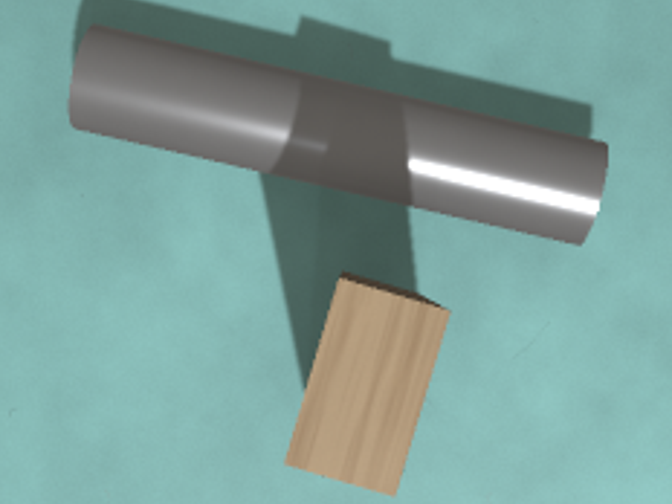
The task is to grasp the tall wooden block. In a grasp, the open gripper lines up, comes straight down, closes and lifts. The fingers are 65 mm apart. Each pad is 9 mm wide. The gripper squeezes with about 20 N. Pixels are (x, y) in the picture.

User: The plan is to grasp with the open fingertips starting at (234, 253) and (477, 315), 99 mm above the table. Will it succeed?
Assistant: Yes
